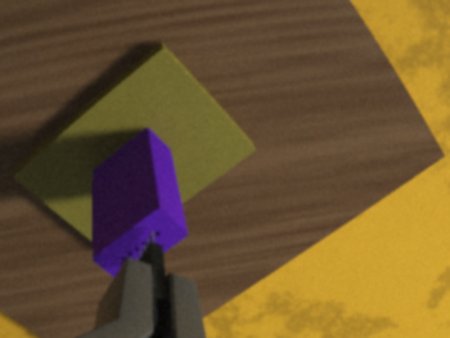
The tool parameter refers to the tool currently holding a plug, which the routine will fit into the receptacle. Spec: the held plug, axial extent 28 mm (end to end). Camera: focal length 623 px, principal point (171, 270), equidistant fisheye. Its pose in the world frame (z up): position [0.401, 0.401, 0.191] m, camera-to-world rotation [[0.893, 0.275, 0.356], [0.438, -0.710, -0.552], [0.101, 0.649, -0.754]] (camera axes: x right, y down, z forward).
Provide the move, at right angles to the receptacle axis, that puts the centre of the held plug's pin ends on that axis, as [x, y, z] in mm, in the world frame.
[-0.3, -0.6, 0.0]
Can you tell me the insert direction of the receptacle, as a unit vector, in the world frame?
[0.00, 0.00, -1.00]
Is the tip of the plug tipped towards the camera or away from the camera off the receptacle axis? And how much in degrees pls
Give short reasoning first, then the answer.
If it were straight, the plug would be seen about 39° from end-on
It's seen about 38° from end-on
Its back end leans 39 - 38 = 1° towards the camera, so its tip points away from the camera
Answer: 1° away
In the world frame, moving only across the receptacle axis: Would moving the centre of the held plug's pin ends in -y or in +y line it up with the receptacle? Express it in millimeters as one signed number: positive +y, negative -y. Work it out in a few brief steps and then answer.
Move right ≈ -0.6 mm, along [0.88, 0.48, 0.00]
Move away from the camera ≈ 0.4 mm, along [0.48, -0.88, 0.00]
y: -0.6 × 0.48 + 0.4 × -0.88 = -0.6 mm
Answer: -0.6
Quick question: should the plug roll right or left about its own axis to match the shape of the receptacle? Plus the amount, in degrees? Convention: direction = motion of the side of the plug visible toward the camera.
23° right
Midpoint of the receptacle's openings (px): (139, 246)
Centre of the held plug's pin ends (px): (141, 248)
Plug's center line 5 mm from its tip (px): (142, 260)
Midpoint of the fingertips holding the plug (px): (146, 293)
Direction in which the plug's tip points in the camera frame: [-0.07, -0.65, 0.76]
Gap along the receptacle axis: 1.3 mm
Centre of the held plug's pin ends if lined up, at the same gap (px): (139, 249)
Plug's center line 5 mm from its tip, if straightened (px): (143, 260)
